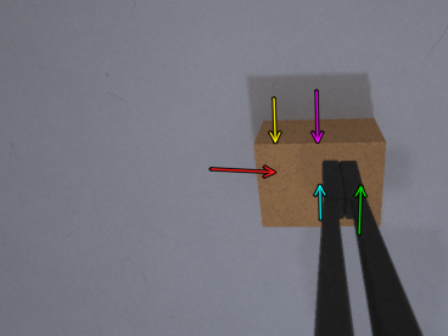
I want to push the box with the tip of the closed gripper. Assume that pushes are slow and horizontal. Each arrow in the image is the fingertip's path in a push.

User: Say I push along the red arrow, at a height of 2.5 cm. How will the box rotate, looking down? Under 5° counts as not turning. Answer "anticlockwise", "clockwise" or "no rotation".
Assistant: no rotation
